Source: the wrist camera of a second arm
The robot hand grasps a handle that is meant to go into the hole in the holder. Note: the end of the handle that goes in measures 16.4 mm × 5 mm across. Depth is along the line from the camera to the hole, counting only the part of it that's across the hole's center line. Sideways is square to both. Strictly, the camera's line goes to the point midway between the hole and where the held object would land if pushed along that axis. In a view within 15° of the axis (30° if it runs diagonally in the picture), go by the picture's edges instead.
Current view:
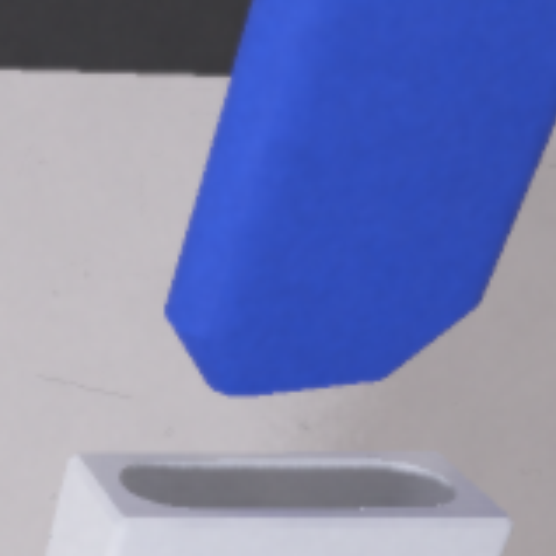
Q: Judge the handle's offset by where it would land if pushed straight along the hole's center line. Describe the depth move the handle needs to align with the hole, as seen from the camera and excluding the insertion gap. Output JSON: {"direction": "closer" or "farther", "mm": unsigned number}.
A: {"direction": "closer", "mm": 2}
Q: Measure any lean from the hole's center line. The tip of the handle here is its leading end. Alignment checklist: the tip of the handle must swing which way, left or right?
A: right
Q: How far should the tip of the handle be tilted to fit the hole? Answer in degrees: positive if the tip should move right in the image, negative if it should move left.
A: +2°
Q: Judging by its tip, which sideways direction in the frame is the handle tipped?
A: Left
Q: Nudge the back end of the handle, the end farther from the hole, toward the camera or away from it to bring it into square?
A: Away from it
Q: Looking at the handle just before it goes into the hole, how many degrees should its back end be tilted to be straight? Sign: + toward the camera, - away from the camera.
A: -9°
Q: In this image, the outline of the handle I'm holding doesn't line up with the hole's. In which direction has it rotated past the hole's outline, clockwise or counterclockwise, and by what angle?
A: Counterclockwise, 9°.
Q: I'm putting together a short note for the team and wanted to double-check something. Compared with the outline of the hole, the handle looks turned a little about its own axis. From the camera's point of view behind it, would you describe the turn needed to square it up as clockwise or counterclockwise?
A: Clockwise
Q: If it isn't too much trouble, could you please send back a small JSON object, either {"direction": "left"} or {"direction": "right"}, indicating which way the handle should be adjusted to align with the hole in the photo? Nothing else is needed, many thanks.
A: {"direction": "right"}
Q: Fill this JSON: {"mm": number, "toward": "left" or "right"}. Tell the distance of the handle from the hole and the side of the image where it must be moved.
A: {"mm": 1, "toward": "right"}
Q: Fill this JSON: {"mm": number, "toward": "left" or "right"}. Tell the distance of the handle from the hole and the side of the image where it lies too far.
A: {"mm": 1, "toward": "left"}
